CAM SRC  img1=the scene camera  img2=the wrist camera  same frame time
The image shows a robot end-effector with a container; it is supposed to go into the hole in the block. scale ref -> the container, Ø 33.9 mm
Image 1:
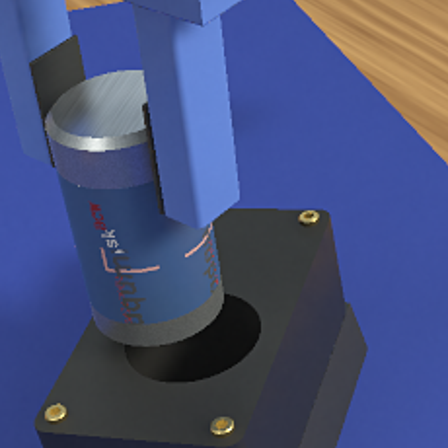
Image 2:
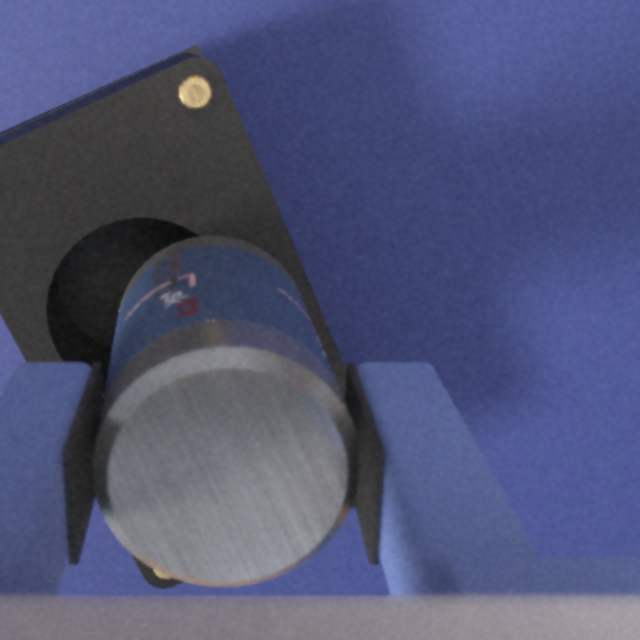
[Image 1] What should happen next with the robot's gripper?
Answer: Tilt the container's tail end 3 deg to the left, pivoting on its leading end. Move the container 6.3 mm to the right and 10.8 mm nearer to the camera. Then push it straight in.
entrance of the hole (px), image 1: (192, 335)
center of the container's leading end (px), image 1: (159, 309)
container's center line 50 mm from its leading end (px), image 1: (124, 141)
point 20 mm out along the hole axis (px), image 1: (175, 273)
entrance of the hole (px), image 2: (143, 312)
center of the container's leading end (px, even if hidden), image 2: (211, 323)
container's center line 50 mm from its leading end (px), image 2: (224, 443)
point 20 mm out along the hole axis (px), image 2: (145, 346)
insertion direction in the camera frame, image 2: [-0.10, -0.32, 0.94]
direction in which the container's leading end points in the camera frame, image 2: [-0.05, -0.35, 0.94]
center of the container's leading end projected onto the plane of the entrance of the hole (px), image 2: (210, 319)
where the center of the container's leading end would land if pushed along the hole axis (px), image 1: (161, 317)

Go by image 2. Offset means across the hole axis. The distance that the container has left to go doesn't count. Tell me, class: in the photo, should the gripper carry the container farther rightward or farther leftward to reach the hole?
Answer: It should carry it farther leftward.

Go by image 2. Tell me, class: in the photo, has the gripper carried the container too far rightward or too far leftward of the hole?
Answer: It has carried it too far rightward.
